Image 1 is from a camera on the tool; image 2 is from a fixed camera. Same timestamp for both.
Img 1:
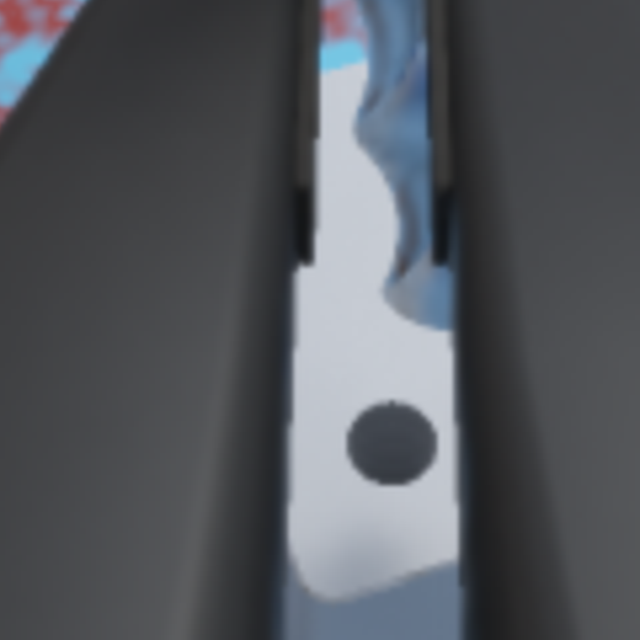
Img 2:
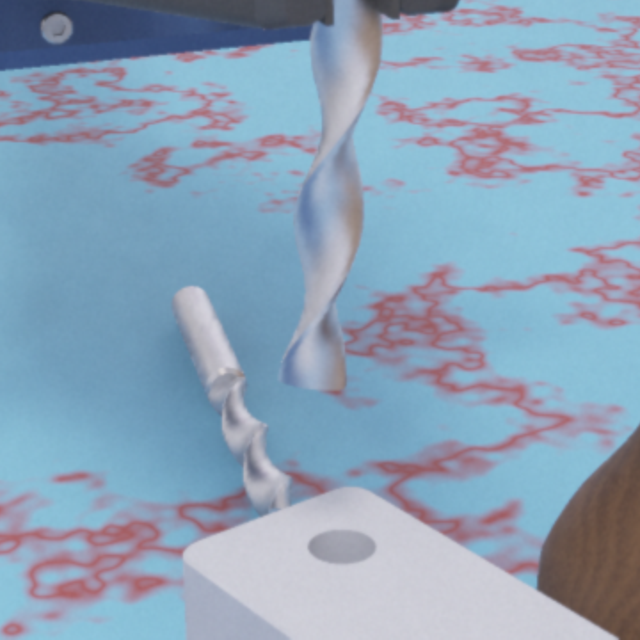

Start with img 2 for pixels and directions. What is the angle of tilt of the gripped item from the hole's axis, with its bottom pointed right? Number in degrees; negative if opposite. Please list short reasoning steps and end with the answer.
Bottom at x=311, y=383
30 mm back along its center line: x=336, y=139
If it were straight, that would be at x=308, y=140
The difference has a component of 27.8 px right
At about 8.86 px/mm, that's 27.8 / 8.86 = 3.1 mm
Its upper end leans asin(3.1 / 30) = 6° that way, so its bottom points left
=> -6
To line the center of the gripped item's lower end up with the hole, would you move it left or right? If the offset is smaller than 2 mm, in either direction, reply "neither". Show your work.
Bottom at x=311, y=383, hole at x=342, y=546
Gap along the axis ≈ 22.1 mm
Pushed straight in, it lands at x=313, y=547
Its miss has a component of 28.2 px left
Scale that way ≈ 8.19 px/mm
Offset = 28.2 / 8.19 = 3.4 mm
=> right
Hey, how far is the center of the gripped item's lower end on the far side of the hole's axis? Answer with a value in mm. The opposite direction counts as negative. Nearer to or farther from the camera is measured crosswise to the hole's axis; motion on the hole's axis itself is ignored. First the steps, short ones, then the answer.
Img 2: bottom at x=311, y=383, hole at x=342, y=546
Img 1: bottom at x=433, y=309, hole at x=392, y=442
Let g be the gap along the axis, d the offset away from img 2's camera, and s the offset to the right in img 2
s ≈ -3.4 mm
In img 2 it looks 19.0 mm out along the axis: 0.87 g + 0.5 d = 19.0
In img 1 it looks 10.5 mm out along the axis: 0.51 g - 0.82 d + 0.26 s = 10.5
Solving: g = 22.0 mm, d = -0.2 mm
=> -0.2
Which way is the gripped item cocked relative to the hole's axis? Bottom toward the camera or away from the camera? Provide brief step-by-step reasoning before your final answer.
If it were straight, the gripped item would be seen about 65° from end-on
It's seen about 67° from end-on
Its upper end leans 67 - 65 = 2° away from the camera, so its bottom points toward the camera
=> toward
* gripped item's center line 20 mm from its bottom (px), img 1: x=410, y=156
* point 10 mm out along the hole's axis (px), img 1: x=392, y=381
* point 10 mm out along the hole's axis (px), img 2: x=341, y=473
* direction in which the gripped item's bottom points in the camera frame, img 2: [-0.09, 0.95, 0.31]
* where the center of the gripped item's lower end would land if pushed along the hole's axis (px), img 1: x=428, y=452
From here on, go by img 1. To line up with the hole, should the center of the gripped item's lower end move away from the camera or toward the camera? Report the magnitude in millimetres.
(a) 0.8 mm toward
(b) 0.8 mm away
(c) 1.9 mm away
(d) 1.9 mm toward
b
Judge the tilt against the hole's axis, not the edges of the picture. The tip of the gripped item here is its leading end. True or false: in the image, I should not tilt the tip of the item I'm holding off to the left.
False
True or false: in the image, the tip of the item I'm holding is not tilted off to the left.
True
